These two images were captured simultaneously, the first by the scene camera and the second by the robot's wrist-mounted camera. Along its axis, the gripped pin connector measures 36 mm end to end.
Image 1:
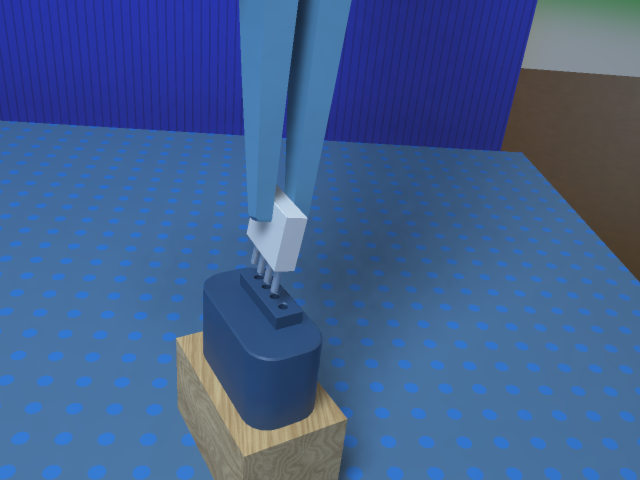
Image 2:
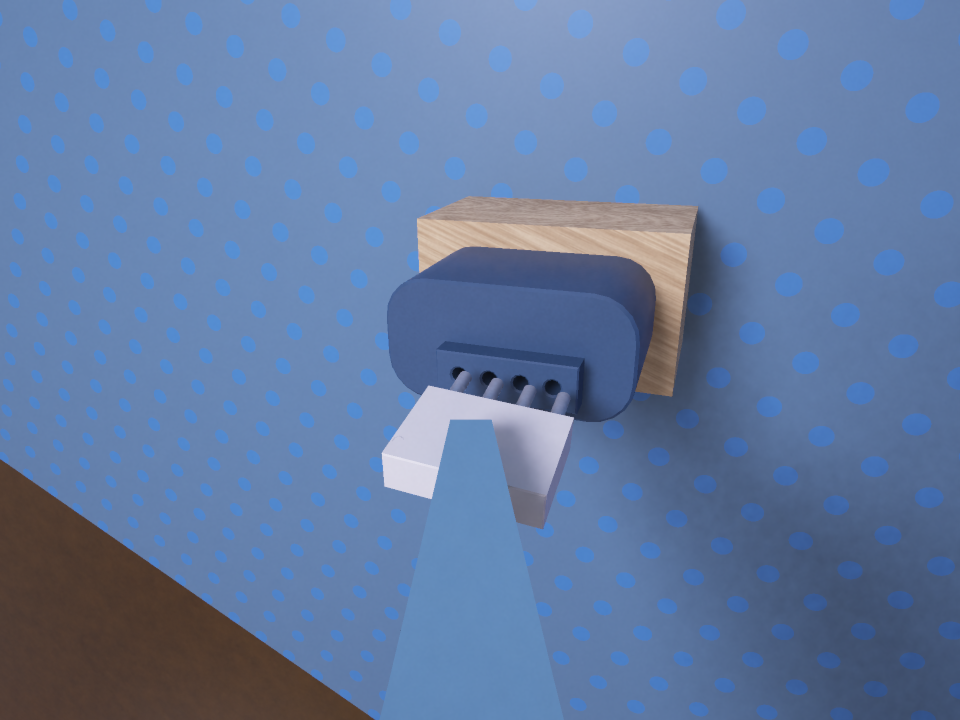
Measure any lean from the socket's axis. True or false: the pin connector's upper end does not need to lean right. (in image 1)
true

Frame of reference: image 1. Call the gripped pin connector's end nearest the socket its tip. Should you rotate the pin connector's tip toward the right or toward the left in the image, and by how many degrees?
Toward the right, 8°

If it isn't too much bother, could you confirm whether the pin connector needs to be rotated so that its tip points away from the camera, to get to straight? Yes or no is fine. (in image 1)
Yes

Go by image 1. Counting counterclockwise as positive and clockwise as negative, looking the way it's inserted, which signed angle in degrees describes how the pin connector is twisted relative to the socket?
-5°

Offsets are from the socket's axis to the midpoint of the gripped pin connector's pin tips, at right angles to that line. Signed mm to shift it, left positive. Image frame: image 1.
-3 mm

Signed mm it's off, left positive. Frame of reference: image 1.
3 mm

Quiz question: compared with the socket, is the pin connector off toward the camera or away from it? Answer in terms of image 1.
Away from it

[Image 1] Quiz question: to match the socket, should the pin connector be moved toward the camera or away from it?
Toward it
